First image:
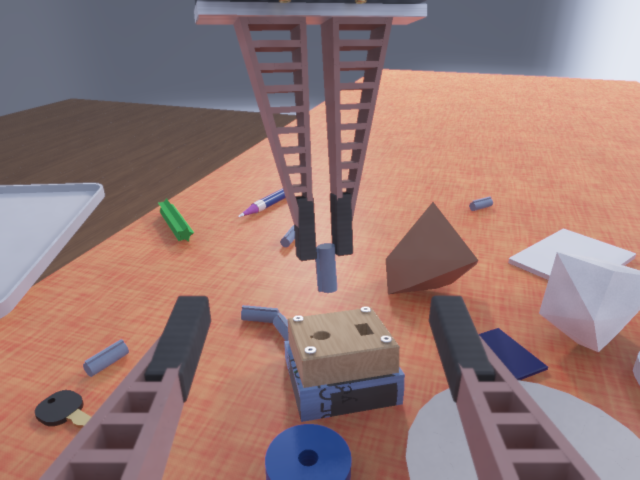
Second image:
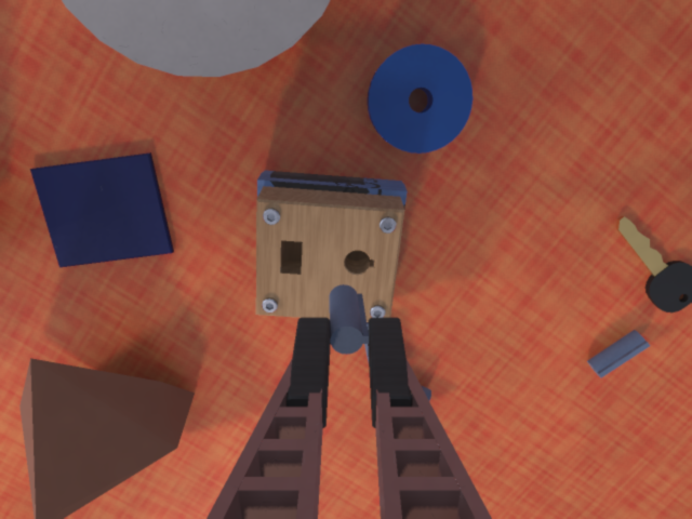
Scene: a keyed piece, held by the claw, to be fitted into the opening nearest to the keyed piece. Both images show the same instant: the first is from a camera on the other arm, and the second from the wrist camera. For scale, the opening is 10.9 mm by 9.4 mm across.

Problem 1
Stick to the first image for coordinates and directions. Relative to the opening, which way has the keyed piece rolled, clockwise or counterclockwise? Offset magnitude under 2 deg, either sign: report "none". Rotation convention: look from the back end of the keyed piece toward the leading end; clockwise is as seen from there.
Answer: counterclockwise
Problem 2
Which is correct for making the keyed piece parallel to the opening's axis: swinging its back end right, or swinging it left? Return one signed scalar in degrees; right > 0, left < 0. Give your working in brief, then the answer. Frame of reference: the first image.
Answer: Leading end at [329, 289]
20 mm back along its center line: [326, 254]
If it were straight, that would be at [328, 254]
The difference has a component of 1.7 px left
At about 1.93 px/mm, that's 1.7 / 1.93 = 0.9 mm
Its back end leans asin(0.9 / 20) = 3° that way, so its leading end points right
Answer: 3
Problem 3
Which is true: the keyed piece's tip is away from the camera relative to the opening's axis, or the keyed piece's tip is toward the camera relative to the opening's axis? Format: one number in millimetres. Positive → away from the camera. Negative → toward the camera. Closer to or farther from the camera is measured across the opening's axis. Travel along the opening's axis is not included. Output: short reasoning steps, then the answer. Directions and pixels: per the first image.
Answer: The first image: leading end at [329, 289], opening at [321, 335]
The second image: leading end at [343, 297], opening at [357, 262]
Let g be the gap along the axis, d the offset away from the first image's camera, and s the offset to the right in the first image
s ≈ 4.8 mm
In the first image it looks 23.7 mm out along the axis: 0.87 g + 0.5 d = 23.7
In the second image it looks 10.8 mm out along the axis: 0.42 g + 0.85 d - 0.31 s = 10.8
Solving: g = 26.4 mm, d = 1.4 mm
Answer: 1.4
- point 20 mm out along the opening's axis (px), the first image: [320, 302]
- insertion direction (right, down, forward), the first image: [0.03, 0.95, 0.32]
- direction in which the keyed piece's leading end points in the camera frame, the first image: [0.08, 0.94, 0.33]
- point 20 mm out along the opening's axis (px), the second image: [358, 287]
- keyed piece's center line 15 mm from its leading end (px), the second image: [345, 322]
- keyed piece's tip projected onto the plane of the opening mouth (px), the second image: [343, 262]
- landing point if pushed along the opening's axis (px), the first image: [330, 333]
